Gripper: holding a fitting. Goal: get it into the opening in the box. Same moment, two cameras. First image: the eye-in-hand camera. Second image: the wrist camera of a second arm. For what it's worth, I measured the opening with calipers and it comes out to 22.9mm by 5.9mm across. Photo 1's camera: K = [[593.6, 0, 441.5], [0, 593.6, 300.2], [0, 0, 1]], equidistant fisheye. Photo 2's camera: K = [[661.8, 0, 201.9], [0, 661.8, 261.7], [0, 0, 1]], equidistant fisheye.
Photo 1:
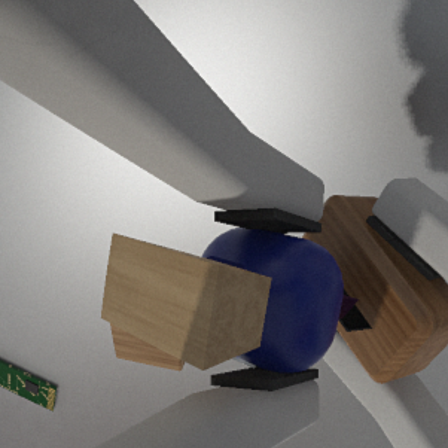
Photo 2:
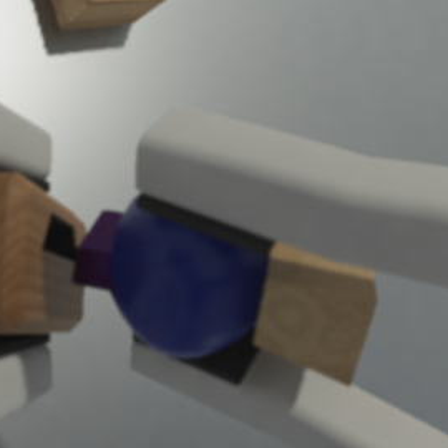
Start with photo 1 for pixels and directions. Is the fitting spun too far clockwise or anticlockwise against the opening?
anticlockwise
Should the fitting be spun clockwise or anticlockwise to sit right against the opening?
clockwise
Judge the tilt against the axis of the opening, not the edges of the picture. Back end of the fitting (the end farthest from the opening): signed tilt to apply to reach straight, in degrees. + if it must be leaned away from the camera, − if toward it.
8°
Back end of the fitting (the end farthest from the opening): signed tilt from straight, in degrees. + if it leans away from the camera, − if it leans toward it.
-8°
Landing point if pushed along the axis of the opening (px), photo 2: [62, 239]
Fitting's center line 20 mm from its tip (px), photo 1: [258, 297]
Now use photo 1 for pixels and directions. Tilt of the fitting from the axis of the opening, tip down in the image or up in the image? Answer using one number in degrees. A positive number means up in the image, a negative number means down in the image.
-6
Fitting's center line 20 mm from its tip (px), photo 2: [205, 261]
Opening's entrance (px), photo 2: [62, 238]
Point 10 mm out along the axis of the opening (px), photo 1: [304, 301]
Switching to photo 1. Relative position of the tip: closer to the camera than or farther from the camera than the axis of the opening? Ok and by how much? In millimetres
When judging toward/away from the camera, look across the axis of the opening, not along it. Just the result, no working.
0.1 mm closer
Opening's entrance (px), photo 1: [336, 297]
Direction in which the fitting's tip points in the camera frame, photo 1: [0.46, 0.01, 0.89]
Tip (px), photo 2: [90, 239]
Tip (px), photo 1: [321, 299]
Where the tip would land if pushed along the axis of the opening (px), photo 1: [336, 297]
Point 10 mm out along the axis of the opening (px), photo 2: [119, 239]
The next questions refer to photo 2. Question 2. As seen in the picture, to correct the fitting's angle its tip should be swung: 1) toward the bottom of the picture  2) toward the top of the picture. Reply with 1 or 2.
1
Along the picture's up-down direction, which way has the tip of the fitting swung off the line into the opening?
Upward
